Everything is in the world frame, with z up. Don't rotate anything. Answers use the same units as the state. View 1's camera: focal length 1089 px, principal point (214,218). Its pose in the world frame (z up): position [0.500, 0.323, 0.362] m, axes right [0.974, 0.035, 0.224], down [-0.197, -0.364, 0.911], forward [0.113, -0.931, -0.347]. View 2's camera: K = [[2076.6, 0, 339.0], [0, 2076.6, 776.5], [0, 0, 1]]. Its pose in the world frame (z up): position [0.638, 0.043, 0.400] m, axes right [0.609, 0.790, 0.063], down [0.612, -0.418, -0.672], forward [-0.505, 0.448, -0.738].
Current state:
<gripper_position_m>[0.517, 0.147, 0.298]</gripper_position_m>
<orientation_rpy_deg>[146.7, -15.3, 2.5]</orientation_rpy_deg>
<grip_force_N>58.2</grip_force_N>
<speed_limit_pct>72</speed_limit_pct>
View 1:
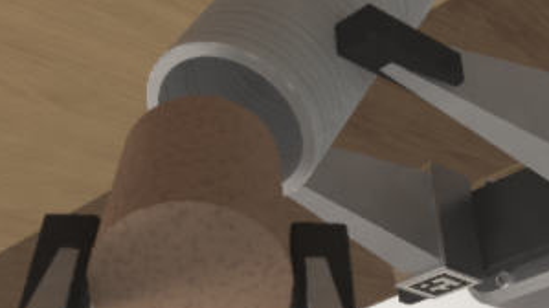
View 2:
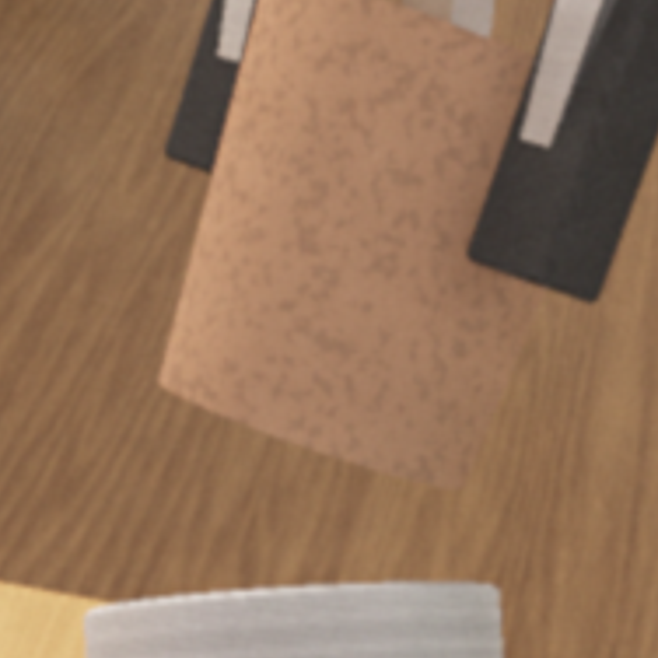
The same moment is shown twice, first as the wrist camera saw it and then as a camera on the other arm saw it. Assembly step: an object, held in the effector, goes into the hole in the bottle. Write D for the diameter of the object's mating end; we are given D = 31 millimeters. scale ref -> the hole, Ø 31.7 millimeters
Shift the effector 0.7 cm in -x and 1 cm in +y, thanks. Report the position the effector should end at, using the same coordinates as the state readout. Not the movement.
[0.510, 0.157, 0.298]
